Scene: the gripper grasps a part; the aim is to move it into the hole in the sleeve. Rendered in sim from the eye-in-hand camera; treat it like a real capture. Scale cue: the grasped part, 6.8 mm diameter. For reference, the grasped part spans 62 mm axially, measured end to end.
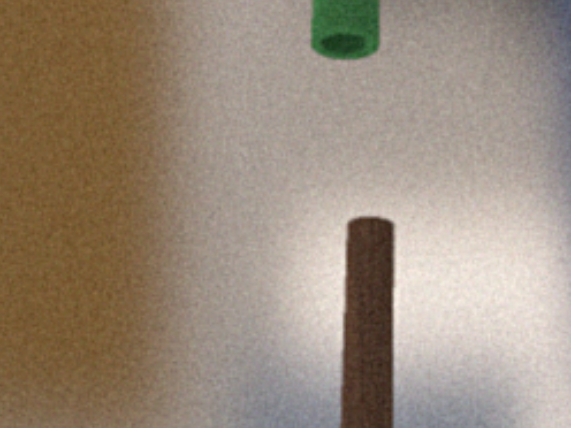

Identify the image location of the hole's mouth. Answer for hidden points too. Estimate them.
(344, 44)
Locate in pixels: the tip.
(370, 225)
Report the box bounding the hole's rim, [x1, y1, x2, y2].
[321, 34, 368, 55]
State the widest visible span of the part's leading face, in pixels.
48 px
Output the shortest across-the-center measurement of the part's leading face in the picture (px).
18 px
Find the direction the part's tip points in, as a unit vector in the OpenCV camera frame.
[0.01, -0.82, 0.57]
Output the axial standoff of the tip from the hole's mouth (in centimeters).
2.84 cm
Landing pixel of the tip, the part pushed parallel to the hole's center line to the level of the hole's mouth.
(373, 43)
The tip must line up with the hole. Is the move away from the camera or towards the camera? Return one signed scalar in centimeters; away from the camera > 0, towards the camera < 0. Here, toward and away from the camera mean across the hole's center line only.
0.07
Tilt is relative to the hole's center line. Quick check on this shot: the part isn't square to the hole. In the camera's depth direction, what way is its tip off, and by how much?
Away from the camera, 3°
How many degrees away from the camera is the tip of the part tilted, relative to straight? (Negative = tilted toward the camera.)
3°
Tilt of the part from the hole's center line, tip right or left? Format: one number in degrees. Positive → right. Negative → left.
0
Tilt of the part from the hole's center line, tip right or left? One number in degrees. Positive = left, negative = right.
0
